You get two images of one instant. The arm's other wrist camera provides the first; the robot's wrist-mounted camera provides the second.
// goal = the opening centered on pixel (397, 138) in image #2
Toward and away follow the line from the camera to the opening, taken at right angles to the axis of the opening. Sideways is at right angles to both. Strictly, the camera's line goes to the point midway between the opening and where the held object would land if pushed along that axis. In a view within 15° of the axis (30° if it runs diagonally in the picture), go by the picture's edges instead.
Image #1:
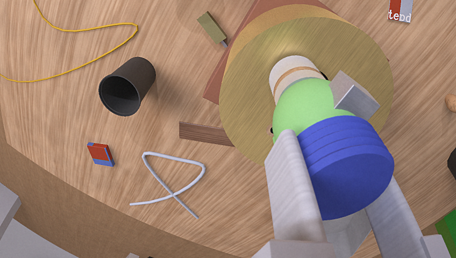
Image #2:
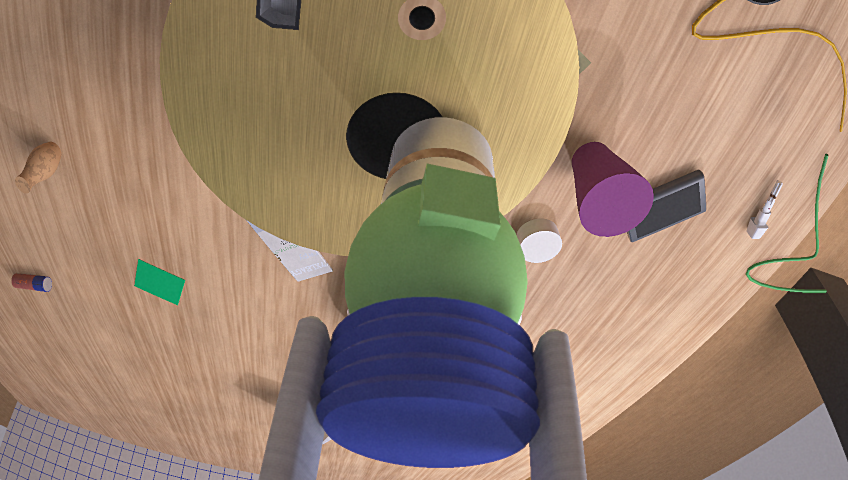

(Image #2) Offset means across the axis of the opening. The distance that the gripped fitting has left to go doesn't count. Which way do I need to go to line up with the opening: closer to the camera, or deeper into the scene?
Closer to the camera.
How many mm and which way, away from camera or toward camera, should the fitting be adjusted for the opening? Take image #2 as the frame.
6.1 mm toward the camera.
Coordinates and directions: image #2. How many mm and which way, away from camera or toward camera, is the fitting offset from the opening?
6.1 mm away from the camera.
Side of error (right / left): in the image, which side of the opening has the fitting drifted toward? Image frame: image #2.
Right
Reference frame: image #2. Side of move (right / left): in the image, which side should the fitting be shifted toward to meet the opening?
Left
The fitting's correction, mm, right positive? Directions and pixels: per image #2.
-13.4 mm
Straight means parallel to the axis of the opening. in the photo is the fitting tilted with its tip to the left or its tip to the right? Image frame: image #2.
right
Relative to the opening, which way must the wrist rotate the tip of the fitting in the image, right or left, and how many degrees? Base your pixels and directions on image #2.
Left, 5 degrees
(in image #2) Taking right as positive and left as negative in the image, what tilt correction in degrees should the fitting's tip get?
-5°
